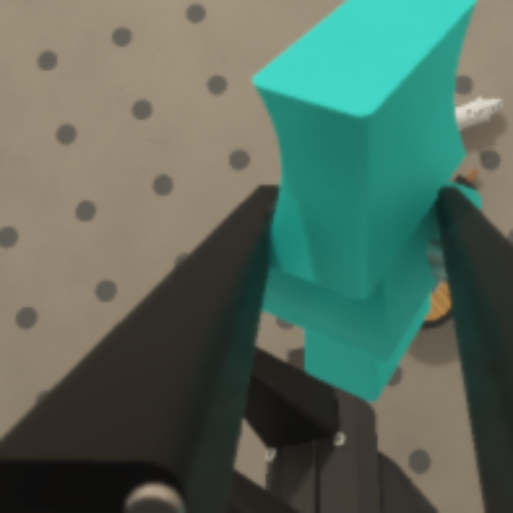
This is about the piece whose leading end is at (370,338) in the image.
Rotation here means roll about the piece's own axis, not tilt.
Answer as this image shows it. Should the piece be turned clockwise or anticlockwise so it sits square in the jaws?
Anticlockwise
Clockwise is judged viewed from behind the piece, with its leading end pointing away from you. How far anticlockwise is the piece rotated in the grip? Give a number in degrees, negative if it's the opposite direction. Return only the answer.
-28
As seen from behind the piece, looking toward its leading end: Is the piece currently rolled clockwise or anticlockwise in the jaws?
Clockwise
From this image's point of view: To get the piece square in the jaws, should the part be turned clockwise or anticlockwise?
Anticlockwise
